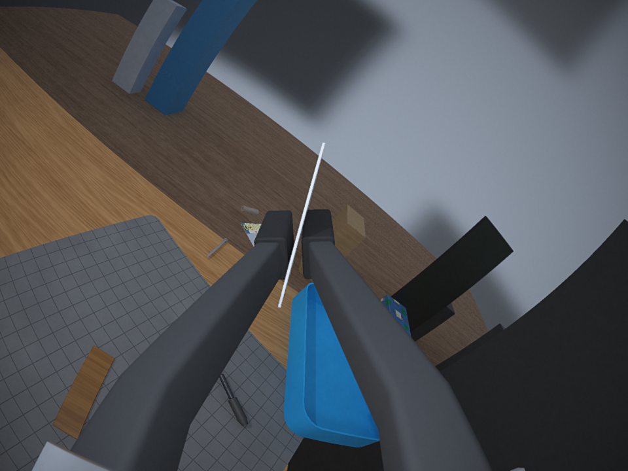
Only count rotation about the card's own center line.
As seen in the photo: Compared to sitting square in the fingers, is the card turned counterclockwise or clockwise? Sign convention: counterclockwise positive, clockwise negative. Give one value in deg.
-16.5
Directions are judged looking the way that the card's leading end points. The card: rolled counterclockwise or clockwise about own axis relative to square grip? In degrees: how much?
Clockwise, 16.5°
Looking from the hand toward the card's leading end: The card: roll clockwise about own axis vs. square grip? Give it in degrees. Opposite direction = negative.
16.5
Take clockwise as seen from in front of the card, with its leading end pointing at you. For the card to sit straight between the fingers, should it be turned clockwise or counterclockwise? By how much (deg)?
Clockwise, 16.5°
